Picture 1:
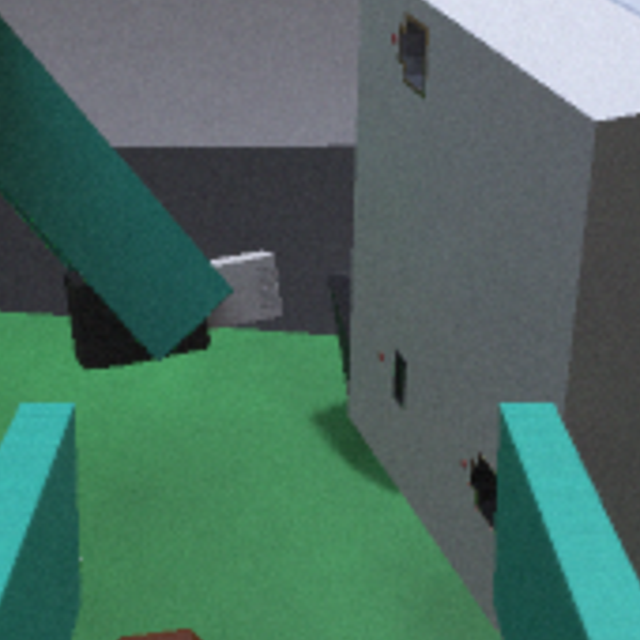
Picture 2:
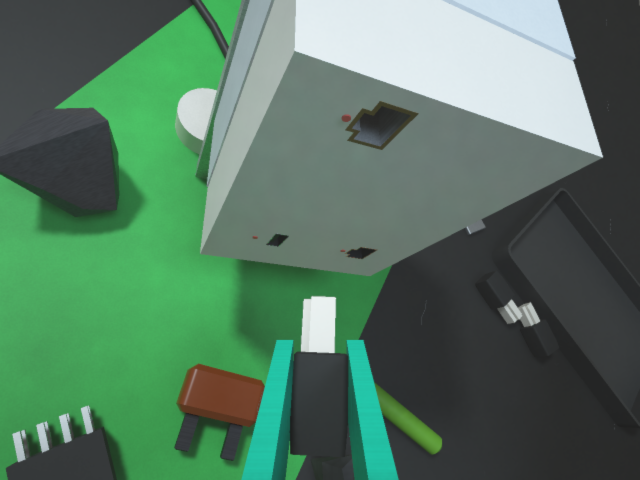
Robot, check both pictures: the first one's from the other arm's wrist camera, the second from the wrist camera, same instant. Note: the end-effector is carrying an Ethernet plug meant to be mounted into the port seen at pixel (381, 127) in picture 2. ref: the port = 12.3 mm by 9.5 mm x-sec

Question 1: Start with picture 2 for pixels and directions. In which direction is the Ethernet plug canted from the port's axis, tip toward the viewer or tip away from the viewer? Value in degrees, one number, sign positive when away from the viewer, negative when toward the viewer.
1
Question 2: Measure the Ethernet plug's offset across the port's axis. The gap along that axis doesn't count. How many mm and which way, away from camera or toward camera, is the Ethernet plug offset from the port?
37.8 mm away from the camera.
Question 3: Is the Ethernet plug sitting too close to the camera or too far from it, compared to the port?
Too far
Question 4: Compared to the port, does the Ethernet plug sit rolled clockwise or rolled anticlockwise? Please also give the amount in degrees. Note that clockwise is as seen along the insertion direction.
Anticlockwise, 24°
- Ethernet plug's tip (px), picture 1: [273, 282]
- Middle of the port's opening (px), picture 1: [415, 55]
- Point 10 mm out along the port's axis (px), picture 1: [367, 63]
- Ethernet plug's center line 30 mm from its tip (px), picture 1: [118, 312]
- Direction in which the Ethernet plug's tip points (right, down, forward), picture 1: [0.94, -0.13, 0.30]
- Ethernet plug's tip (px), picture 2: [323, 301]
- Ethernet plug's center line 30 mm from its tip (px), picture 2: [319, 416]
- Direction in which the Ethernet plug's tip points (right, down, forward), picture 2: [0.04, -0.92, 0.38]
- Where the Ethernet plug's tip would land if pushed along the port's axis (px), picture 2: [323, 205]
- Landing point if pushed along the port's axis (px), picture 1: [415, 251]
